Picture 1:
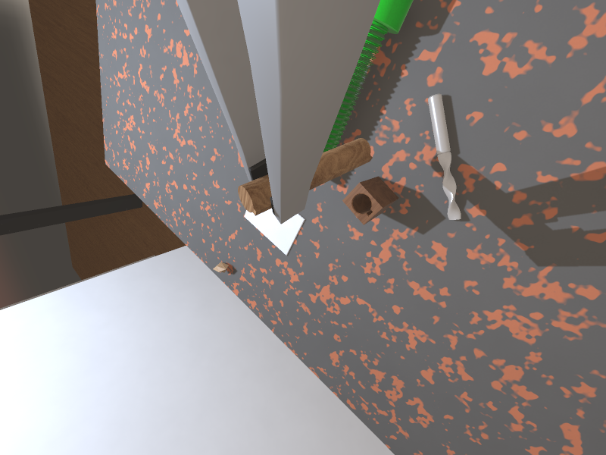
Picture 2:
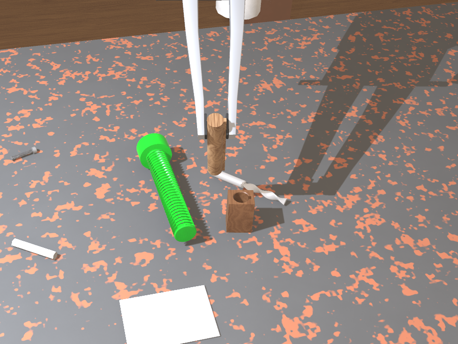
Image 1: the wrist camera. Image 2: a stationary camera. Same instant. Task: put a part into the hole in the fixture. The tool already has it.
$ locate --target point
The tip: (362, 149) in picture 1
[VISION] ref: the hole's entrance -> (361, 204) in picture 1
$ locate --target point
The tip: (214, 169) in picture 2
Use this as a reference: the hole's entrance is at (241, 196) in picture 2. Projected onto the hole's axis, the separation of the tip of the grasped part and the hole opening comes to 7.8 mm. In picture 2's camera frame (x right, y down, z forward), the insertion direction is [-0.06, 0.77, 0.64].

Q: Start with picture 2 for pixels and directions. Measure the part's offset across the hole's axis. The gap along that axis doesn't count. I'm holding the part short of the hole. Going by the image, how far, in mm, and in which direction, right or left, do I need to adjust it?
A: 24.8 mm, right
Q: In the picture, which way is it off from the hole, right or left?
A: left
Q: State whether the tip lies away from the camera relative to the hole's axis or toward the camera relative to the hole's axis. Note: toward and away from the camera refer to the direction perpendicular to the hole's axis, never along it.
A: away
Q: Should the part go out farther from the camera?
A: No
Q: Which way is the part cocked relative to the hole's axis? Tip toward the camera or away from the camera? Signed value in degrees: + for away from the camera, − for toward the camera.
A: 21.8
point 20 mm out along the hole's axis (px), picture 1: (348, 210)
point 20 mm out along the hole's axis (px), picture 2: (243, 179)
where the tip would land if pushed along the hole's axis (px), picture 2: (214, 175)
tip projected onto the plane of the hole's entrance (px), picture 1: (367, 148)
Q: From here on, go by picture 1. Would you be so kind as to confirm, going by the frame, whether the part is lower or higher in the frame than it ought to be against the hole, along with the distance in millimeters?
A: Higher, 32.4 mm
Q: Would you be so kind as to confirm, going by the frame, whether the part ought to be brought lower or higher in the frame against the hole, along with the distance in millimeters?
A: Lower, 32.4 mm
